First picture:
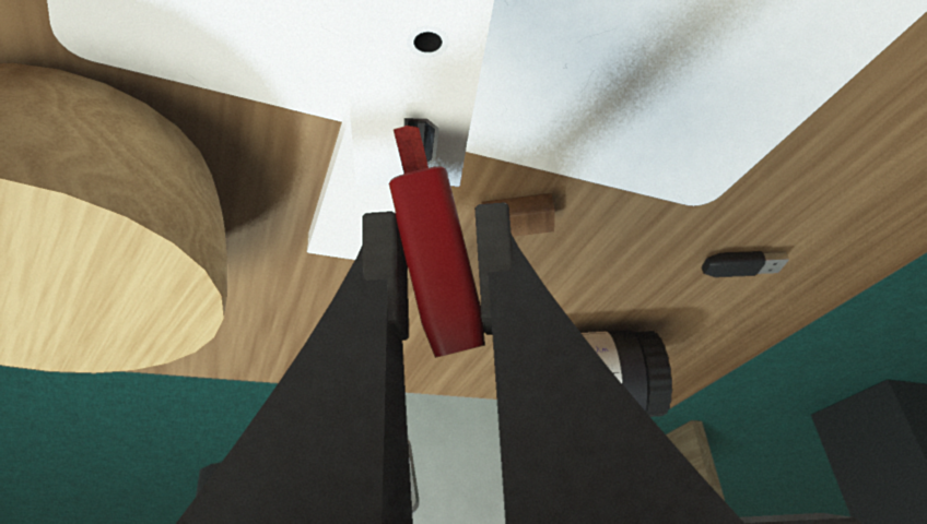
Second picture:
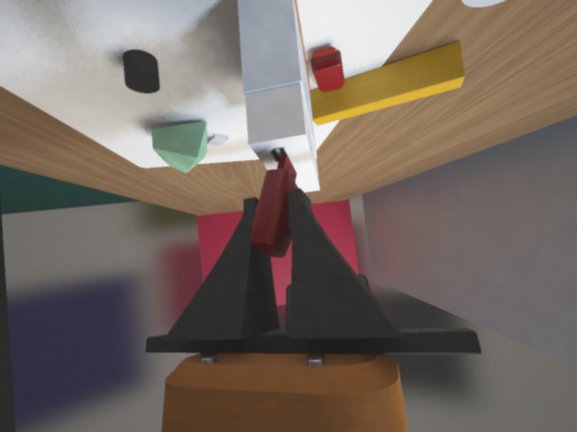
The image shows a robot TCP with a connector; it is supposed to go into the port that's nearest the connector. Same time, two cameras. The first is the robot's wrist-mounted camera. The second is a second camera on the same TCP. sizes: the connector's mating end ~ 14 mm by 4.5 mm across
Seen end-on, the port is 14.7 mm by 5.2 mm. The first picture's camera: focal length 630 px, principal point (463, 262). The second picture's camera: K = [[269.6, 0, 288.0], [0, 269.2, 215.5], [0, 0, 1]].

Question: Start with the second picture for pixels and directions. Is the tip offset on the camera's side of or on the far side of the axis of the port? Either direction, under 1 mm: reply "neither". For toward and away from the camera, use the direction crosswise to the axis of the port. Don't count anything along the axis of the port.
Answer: Far side
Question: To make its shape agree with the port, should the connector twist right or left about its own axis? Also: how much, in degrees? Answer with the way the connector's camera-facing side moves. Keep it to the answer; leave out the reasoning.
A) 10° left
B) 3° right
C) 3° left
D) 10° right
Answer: D
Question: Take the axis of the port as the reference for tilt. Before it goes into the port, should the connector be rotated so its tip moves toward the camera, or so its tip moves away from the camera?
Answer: It should be rotated so its tip moves toward the camera.
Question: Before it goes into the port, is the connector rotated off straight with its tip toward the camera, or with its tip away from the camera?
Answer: It's rotated with its tip away from the camera.
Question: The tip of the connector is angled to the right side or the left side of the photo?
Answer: It is angled to the right side.
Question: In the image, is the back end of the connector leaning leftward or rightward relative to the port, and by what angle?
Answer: Leftward, 15°
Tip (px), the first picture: (409, 138)
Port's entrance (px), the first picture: (420, 144)
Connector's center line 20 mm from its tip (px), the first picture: (434, 240)
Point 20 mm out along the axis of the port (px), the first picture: (423, 234)
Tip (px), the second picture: (287, 164)
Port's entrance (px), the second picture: (279, 155)
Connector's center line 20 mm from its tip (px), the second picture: (279, 203)
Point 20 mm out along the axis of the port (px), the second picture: (283, 200)
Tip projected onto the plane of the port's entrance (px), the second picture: (287, 159)
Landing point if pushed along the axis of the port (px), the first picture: (408, 128)
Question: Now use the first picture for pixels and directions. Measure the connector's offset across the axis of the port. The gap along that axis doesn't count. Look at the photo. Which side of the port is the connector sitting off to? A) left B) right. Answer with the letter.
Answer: A
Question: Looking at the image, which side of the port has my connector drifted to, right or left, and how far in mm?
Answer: Left, 2 mm
